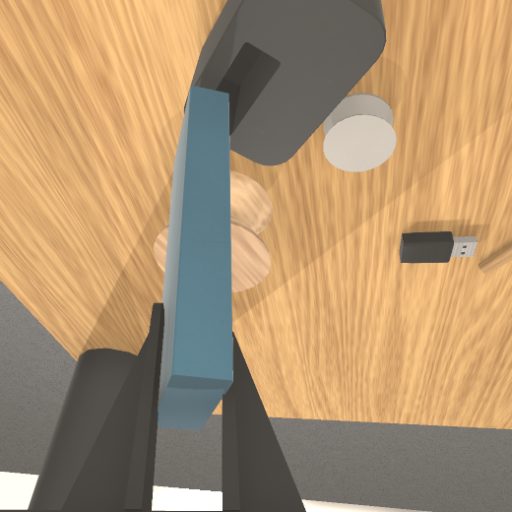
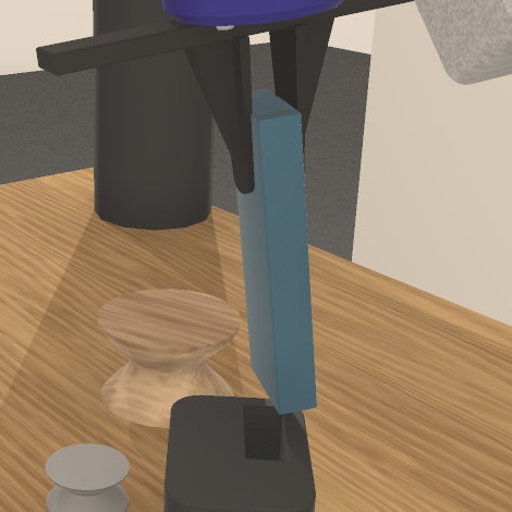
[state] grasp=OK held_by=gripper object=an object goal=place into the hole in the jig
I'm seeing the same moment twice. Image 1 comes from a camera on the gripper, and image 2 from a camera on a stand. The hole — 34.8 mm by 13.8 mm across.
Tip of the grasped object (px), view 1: (199, 130)
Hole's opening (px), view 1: (237, 92)
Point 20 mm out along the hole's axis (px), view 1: (230, 128)
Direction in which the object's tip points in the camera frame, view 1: [0.01, -0.81, 0.59]
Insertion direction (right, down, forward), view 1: [0.14, -0.79, 0.60]
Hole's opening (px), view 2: (265, 431)
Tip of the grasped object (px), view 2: (282, 386)
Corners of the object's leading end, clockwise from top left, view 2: (250, 366), (285, 359), (317, 407), (279, 414)
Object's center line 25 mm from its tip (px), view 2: (278, 320)
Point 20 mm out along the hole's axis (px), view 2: (268, 378)
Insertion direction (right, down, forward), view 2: [-0.01, 0.93, 0.36]
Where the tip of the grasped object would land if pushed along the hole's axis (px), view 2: (280, 411)
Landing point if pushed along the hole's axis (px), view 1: (203, 114)
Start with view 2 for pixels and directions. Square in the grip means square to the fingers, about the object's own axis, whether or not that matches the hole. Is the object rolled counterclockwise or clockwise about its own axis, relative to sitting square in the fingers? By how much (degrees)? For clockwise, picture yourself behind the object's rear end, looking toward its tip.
13.2 degrees clockwise
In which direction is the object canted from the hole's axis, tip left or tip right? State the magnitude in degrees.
6.9 degrees right
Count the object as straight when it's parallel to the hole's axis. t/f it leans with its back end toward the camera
true
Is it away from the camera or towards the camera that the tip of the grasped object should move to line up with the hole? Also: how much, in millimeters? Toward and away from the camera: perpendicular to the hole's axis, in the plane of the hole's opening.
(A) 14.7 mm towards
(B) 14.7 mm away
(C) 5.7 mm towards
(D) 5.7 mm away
A
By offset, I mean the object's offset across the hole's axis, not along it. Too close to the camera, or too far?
Too far.
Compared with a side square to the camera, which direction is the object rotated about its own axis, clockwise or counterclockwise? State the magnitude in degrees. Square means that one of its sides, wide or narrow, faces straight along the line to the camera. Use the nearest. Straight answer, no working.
15.6 degrees counterclockwise
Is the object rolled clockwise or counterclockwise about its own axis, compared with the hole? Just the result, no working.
Counterclockwise
